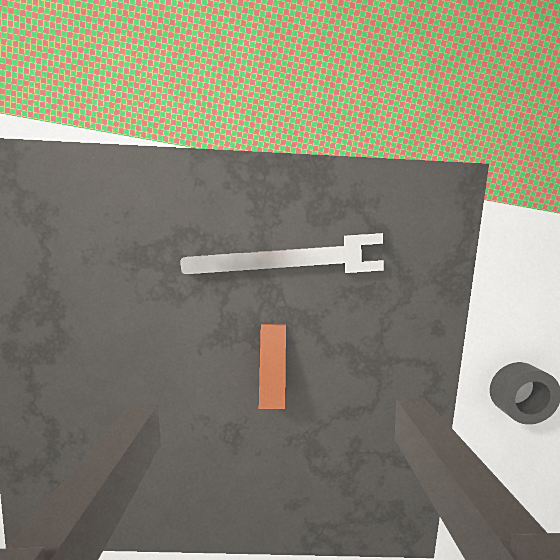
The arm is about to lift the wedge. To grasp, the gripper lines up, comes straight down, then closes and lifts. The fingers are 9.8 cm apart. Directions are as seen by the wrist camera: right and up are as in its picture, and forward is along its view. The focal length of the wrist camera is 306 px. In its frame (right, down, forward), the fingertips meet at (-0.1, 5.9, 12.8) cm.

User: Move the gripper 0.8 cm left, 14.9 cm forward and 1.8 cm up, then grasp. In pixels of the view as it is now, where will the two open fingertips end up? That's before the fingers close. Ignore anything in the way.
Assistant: (216, 326) and (324, 324)

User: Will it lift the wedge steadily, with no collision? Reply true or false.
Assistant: true
